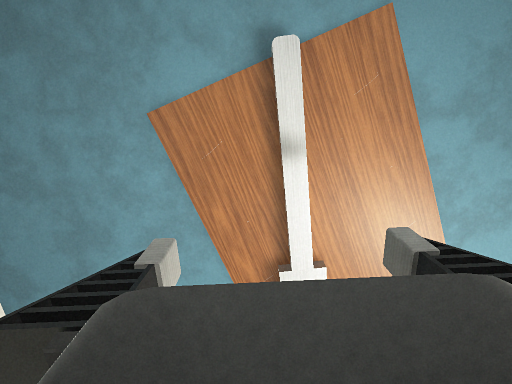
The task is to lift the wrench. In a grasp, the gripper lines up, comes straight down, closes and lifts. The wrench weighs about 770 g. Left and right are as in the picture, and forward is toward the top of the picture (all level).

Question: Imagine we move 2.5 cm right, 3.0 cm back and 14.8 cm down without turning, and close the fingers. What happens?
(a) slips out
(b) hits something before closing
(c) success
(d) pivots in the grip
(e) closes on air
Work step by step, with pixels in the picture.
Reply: Open fingertips: [245, 205] and [334, 201]
Their height above the table: 0.6 cm
Way in: clear.
The fingers overlap it by 0.7 cm from their tips.
Width at the pads: 2.3 cm
Once gripped, the pads press on it head-on.
Weight: about 770 g
Center of mass: [296, 204], 0.2 cm horizontally from the middle of where it's gripped
The pads can hold that.
Answer: c

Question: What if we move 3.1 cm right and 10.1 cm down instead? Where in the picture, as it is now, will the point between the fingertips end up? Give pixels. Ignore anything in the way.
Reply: [306, 187]

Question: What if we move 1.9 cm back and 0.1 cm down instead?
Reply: [279, 287]

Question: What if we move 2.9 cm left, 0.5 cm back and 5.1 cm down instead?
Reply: [227, 217]

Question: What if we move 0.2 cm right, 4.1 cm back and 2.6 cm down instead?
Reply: [278, 291]
